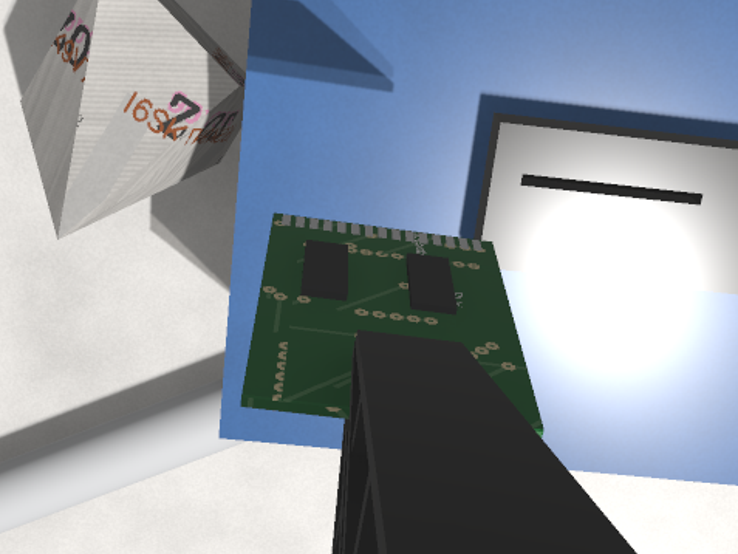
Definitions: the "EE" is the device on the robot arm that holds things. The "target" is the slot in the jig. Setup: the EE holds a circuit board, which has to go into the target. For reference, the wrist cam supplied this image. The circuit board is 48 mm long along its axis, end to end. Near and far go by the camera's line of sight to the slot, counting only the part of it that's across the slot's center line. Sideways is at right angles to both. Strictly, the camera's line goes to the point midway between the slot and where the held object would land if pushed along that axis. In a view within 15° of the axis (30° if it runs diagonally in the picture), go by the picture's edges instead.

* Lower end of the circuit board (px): (383, 231)
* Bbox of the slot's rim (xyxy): [520, 173, 703, 205]
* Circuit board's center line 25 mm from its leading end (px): (387, 313)
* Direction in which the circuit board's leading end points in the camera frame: [-0.02, -0.46, 0.89]
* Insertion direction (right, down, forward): [-0.03, -0.35, 0.94]
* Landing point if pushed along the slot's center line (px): (377, 175)
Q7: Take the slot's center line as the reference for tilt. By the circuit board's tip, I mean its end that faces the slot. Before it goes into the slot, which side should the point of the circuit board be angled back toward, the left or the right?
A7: It should be angled back toward the left.
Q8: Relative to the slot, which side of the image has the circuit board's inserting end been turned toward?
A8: Right
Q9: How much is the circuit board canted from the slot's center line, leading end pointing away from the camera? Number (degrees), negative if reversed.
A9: -5.8
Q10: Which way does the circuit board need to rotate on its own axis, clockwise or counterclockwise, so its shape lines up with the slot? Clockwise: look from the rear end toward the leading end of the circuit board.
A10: Counterclockwise
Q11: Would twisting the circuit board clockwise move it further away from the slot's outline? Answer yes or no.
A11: Yes
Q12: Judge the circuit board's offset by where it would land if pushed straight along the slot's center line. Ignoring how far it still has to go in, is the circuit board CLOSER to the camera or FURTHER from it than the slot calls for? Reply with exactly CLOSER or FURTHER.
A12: CLOSER
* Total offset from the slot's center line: 42.2 mm
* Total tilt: 6.9°
